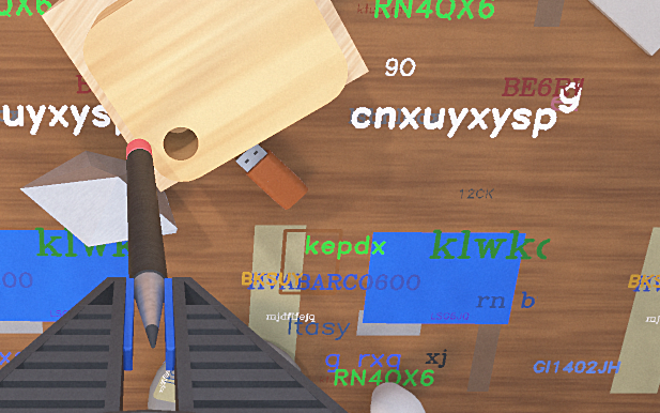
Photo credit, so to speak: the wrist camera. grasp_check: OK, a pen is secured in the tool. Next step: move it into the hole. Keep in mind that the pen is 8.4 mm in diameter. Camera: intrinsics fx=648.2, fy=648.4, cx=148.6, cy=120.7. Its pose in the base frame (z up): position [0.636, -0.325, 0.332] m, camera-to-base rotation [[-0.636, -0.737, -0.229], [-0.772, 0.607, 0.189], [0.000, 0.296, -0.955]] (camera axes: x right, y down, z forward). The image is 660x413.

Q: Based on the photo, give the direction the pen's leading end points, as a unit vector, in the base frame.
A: [0.04, 0.02, -1.00]

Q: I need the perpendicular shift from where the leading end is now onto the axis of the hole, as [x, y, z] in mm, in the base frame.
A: [-7.8, -11.6, 0.0]

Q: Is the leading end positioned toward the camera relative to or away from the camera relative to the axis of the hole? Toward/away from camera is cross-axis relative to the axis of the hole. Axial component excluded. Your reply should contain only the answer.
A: Away

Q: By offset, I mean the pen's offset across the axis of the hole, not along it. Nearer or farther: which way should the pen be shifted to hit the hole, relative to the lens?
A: Nearer

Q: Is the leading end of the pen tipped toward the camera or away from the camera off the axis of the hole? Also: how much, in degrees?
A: 1° toward

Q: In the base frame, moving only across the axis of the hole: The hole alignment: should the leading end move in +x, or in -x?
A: -x

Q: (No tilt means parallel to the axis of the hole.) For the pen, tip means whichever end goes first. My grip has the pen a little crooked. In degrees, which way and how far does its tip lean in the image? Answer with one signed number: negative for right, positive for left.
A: 2°

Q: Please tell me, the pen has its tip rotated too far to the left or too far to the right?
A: Too far to the left.

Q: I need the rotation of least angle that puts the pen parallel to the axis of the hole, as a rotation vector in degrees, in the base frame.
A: [-1, 2, 0]
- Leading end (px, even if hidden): [138, 149]
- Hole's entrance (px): [180, 143]
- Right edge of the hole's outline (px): [198, 143]
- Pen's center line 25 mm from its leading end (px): [141, 180]
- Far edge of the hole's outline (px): [181, 160]
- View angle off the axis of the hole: 19°
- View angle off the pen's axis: 21°
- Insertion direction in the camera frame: [0.00, -0.30, 0.96]
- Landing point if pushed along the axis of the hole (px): [138, 147]
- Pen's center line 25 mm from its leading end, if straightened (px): [137, 178]
